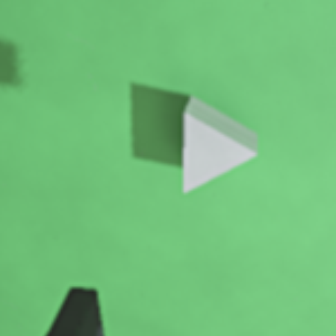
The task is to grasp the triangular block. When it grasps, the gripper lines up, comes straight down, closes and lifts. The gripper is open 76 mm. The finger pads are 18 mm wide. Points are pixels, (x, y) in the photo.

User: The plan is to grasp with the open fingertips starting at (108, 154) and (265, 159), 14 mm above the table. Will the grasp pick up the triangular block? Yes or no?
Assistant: Yes
